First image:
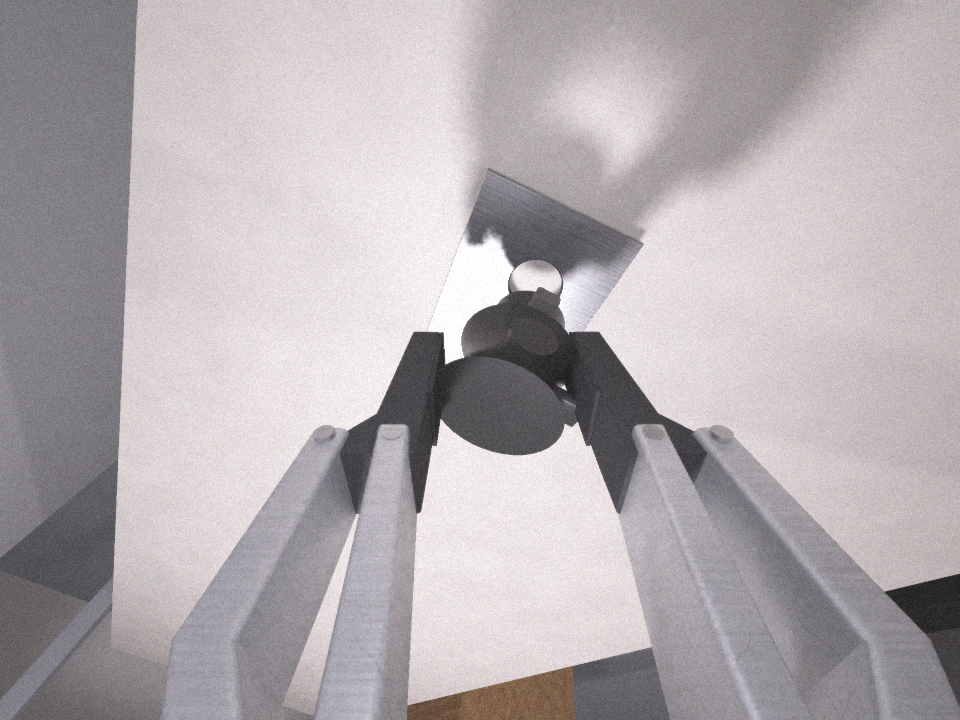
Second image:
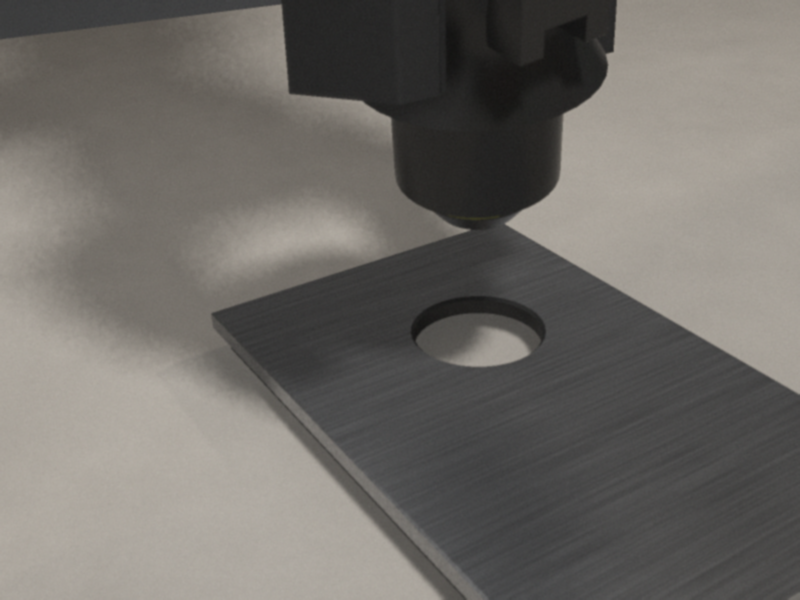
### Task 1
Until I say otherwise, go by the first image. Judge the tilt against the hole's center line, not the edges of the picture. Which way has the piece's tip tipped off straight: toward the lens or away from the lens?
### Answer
Toward the lens, by 5°.

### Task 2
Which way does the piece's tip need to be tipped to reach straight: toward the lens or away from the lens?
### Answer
Away from the lens, by 5°.

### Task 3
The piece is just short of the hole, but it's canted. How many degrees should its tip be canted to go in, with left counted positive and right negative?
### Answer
+9°

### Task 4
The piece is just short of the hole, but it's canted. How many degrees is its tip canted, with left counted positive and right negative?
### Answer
-9°
